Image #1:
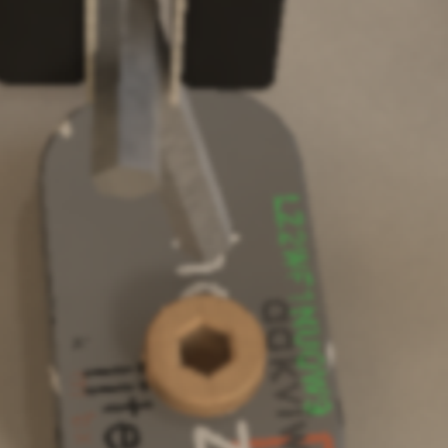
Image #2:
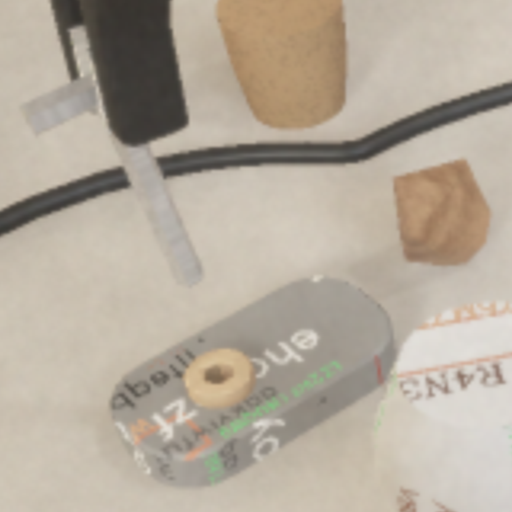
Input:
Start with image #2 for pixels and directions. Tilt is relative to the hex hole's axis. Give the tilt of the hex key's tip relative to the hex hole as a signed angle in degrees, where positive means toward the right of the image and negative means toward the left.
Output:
+7°

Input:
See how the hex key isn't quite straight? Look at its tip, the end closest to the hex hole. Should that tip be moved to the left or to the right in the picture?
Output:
Left

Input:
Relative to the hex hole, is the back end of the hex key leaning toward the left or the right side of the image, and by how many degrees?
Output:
Toward the left side, 7 degrees

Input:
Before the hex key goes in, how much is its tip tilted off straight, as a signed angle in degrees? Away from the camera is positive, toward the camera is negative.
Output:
-8°
